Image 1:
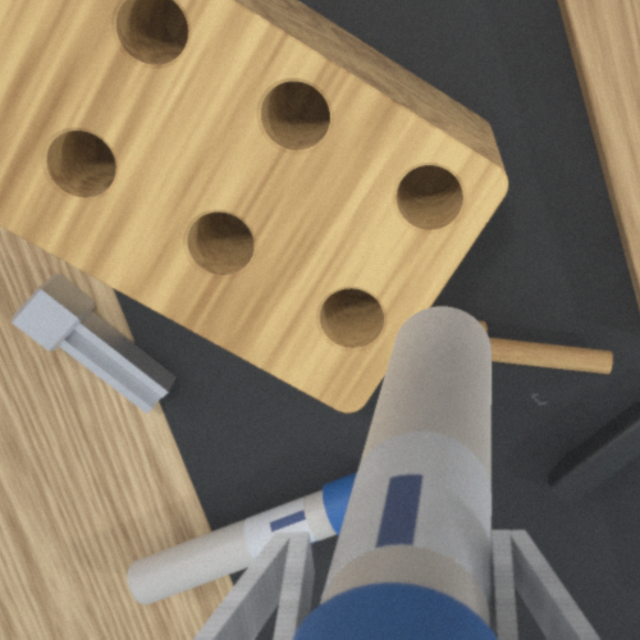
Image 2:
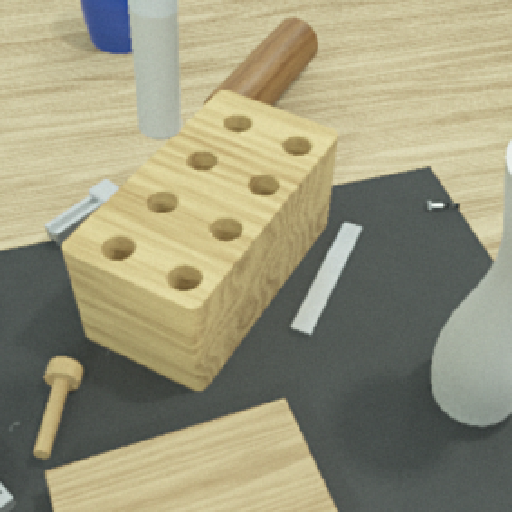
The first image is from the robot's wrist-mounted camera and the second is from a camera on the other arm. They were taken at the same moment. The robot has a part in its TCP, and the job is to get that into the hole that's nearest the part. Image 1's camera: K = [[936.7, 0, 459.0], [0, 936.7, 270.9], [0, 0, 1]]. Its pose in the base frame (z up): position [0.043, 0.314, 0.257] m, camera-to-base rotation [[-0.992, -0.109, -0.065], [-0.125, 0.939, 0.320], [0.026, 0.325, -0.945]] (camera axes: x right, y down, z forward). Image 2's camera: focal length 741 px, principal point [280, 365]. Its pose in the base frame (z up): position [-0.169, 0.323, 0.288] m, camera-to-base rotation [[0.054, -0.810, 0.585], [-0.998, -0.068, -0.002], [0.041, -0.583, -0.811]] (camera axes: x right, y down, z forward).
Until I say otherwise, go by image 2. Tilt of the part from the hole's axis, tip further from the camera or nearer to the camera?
nearer
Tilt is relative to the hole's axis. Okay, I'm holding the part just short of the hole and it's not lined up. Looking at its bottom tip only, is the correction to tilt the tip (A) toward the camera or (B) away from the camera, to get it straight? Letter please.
B
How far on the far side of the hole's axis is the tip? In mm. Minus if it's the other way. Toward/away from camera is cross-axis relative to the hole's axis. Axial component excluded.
-1.8
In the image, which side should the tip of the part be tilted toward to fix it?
Right
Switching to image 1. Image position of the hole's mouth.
[429, 198]
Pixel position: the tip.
[442, 350]
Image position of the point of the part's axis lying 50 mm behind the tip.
[414, 547]
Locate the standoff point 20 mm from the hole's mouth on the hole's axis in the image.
[429, 224]
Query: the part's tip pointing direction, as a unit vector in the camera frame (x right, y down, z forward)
[0.03, -0.28, 0.96]
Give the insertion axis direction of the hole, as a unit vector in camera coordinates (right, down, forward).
[-0.03, -0.33, 0.95]
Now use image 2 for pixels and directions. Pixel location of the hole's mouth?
[184, 276]
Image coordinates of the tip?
[160, 129]
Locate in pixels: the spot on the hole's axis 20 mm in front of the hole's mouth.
[181, 242]
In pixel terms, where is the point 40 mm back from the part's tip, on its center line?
[153, 7]
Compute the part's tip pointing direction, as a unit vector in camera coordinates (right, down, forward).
[-0.08, 0.63, 0.77]
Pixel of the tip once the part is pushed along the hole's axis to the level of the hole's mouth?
[176, 280]
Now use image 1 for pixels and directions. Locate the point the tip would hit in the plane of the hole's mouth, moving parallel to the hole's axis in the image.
[439, 212]
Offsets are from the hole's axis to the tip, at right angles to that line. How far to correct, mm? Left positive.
2.1 mm
